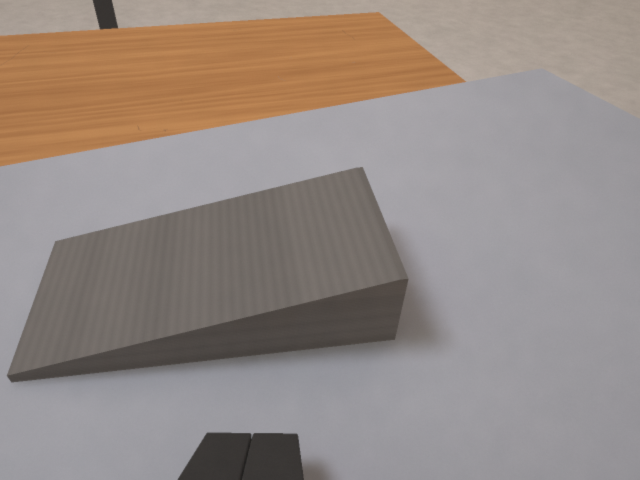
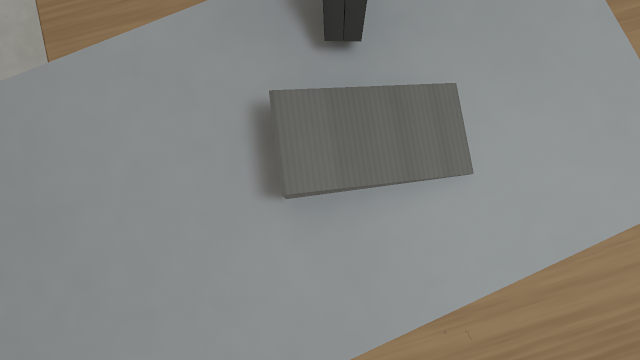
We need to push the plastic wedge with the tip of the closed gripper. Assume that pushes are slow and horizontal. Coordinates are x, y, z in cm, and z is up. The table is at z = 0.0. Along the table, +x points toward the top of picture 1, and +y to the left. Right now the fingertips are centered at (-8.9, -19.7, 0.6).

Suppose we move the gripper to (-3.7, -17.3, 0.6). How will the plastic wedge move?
It slides, and turns clockwise by about 30° (seen from above).
